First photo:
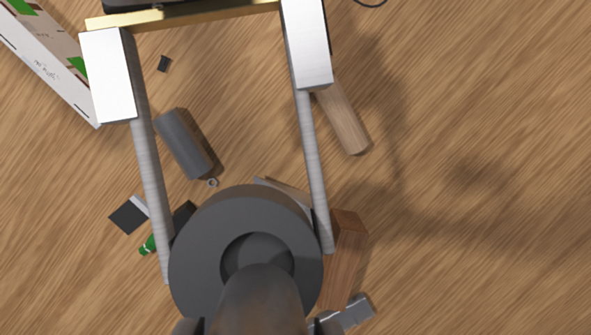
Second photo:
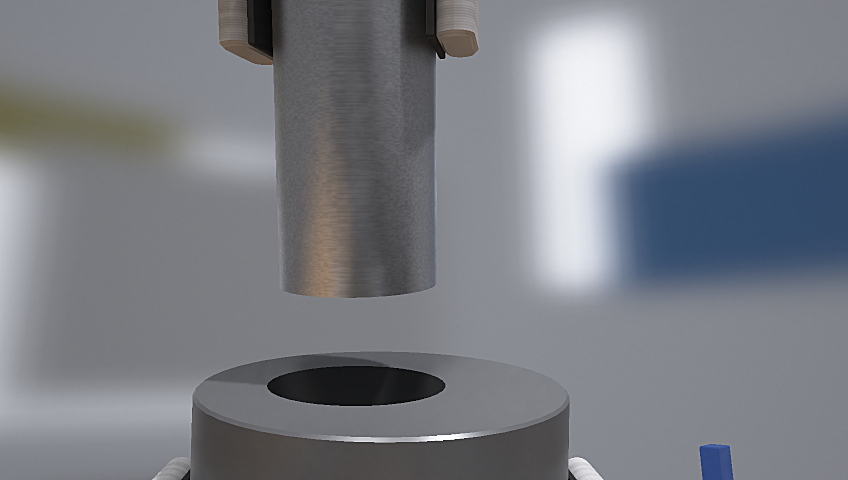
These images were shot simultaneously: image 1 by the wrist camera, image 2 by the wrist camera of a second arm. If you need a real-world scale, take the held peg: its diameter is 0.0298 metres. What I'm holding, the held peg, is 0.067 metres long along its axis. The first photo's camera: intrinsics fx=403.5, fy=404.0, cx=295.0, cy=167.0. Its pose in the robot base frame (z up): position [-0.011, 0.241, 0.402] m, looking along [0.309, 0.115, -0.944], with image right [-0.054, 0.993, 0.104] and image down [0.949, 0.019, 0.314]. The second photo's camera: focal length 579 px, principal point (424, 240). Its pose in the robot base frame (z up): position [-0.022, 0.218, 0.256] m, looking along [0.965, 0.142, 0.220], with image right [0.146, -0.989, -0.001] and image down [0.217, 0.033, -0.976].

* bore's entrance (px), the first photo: (257, 267)
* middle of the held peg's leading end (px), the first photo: (260, 302)
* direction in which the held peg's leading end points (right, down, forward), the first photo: [-0.07, -0.01, 1.00]
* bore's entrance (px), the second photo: (357, 382)
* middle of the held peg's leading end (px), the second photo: (359, 283)
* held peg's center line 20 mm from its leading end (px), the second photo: (357, 178)
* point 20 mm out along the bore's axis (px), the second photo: (360, 271)
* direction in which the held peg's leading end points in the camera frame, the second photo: [0.00, 1.00, 0.09]
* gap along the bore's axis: 17 mm
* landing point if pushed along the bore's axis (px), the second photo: (356, 374)
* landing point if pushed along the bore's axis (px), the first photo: (261, 283)
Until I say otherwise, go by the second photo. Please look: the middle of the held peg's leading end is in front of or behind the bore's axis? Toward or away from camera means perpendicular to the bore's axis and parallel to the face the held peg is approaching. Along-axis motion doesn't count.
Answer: behind
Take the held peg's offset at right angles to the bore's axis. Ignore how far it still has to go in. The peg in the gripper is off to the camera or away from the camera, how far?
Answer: Away from the camera, 7 mm.
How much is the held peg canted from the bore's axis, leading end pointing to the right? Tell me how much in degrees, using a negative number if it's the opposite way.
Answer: 2
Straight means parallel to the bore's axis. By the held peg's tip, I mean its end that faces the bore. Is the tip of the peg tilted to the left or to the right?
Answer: The tip is tilted to the right.
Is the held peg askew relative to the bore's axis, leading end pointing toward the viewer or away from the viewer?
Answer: away
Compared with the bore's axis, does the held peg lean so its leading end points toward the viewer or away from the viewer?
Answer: away
